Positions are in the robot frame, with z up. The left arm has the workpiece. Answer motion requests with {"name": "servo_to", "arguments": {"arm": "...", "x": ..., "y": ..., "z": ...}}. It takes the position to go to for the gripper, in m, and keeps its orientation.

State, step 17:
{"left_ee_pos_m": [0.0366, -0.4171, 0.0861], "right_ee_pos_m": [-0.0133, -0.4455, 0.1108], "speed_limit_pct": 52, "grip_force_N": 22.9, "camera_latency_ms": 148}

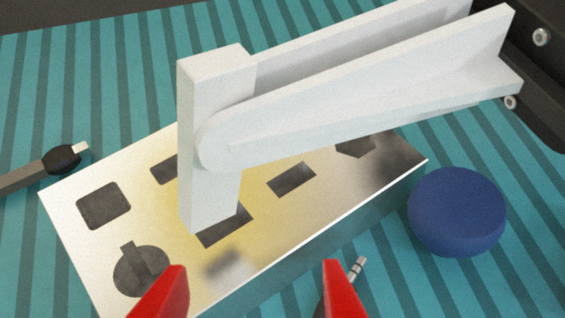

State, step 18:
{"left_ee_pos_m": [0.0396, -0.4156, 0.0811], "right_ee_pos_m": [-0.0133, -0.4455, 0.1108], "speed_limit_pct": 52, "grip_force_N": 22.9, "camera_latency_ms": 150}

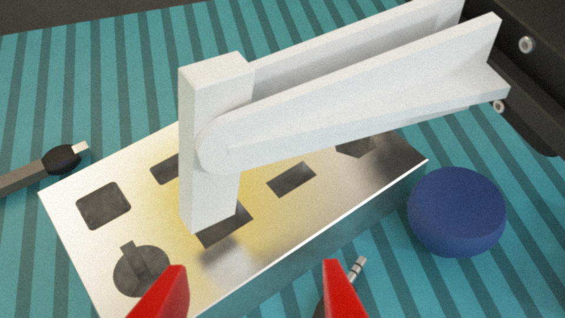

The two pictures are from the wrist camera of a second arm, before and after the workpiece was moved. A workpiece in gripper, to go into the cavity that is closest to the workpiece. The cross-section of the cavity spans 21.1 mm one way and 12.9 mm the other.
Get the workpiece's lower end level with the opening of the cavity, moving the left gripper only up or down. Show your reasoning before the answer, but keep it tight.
Now at [0.0396, -0.4156, 0.0811]
Move by [0.0000, 0.0000, -0.0127]
x: 0.0396 + 0.0000 = 0.0396
y: -0.4156 + 0.0000 = -0.4156
z: 0.0811 - 0.0127 = 0.0684
So: {"name": "servo_to", "arguments": {"arm": "left", "x": 0.0396, "y": -0.4156, "z": 0.0684}}
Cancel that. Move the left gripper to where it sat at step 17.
{"name": "servo_to", "arguments": {"arm": "left", "x": 0.0366, "y": -0.4171, "z": 0.0861}}
